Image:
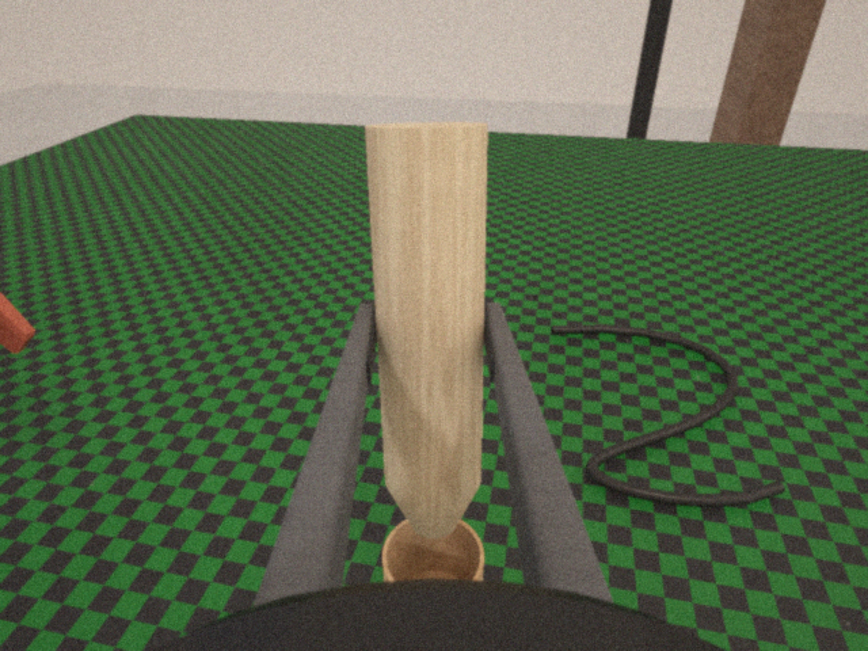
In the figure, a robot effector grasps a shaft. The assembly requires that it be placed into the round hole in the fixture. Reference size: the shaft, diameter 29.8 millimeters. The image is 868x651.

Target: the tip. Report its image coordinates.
(433, 522)

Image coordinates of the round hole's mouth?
(433, 554)

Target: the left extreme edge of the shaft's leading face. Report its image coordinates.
(411, 523)

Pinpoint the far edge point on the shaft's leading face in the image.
(433, 508)

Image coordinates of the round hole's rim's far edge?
(432, 515)

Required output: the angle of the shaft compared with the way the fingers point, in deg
100.4°

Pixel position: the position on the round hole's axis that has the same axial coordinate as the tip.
(432, 519)

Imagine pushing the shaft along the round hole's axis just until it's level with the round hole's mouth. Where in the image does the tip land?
(434, 557)

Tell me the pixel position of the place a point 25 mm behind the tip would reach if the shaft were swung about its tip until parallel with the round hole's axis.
(433, 468)

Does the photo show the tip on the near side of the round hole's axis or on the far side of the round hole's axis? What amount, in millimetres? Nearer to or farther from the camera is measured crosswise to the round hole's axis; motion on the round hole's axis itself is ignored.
Near side, 1.5 mm

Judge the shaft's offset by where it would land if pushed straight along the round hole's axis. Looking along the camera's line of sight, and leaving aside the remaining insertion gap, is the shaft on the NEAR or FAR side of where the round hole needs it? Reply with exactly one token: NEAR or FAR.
NEAR

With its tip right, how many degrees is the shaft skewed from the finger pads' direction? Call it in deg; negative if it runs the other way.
0.4

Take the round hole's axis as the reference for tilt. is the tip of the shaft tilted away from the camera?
no

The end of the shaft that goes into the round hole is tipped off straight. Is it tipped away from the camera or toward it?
toward
